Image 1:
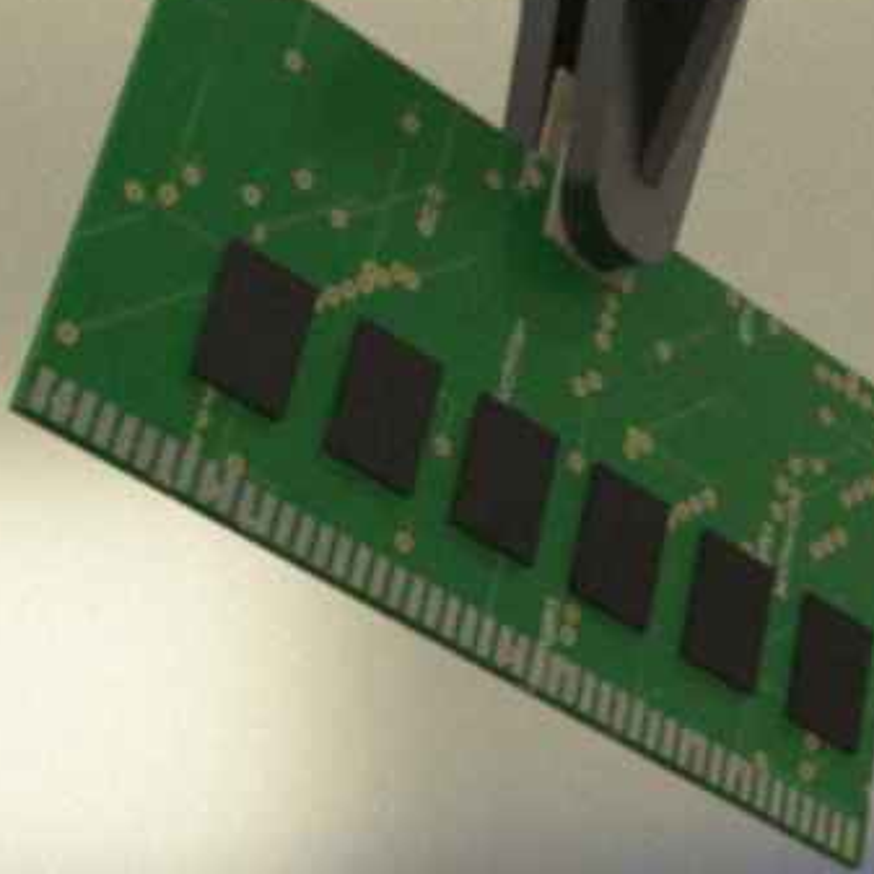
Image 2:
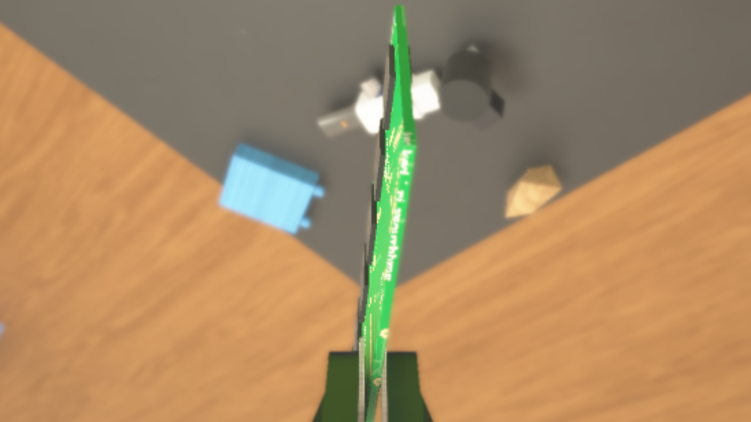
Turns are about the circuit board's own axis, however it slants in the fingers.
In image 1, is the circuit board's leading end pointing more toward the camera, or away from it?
Toward

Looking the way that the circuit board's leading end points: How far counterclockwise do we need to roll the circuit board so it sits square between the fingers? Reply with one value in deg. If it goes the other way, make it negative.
6

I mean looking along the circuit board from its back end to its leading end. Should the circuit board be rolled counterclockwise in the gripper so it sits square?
Yes

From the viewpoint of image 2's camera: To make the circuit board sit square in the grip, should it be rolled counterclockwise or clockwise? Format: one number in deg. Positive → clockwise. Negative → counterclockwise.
-6

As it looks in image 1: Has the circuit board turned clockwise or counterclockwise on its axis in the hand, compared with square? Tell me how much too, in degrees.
Counterclockwise, 6°
